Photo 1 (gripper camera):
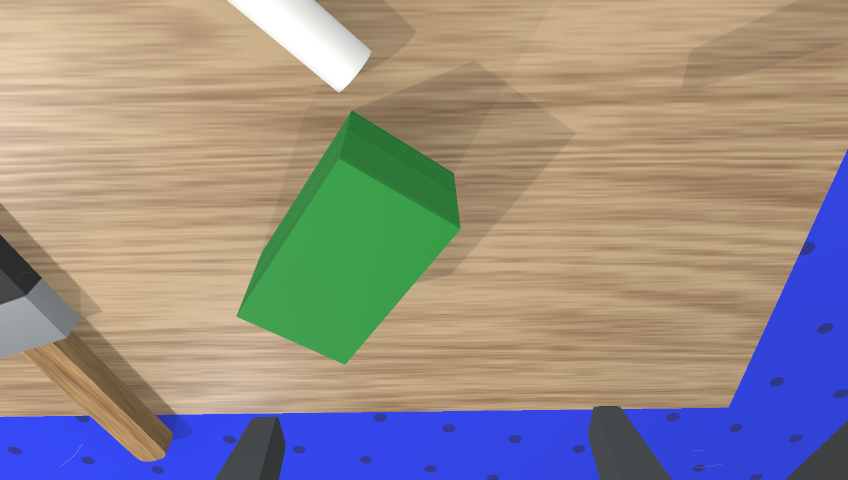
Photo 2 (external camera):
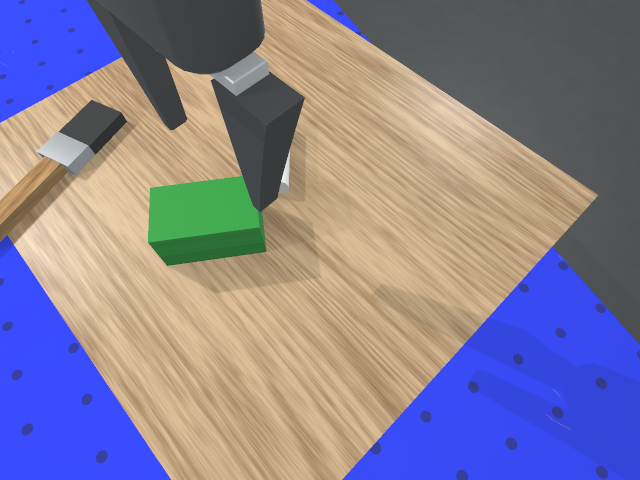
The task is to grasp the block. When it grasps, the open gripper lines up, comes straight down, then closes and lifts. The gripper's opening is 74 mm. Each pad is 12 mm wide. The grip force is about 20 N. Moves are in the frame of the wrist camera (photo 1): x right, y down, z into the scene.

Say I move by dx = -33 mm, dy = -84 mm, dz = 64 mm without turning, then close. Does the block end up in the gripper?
No

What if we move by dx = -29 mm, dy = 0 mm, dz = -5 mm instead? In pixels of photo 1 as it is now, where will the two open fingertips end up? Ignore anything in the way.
[148, 437] and [469, 426]

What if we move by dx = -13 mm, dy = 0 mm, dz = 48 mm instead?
[279, 379] and [507, 372]

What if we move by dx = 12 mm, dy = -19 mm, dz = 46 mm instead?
[354, 322] and [584, 314]

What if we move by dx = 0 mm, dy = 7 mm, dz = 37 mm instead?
[312, 409] and [554, 402]

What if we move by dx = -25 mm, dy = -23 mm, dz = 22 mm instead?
[213, 320] and [478, 311]

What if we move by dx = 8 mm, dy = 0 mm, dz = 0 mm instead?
[315, 429] and [624, 419]

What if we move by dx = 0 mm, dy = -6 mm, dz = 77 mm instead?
[333, 343] and [529, 336]
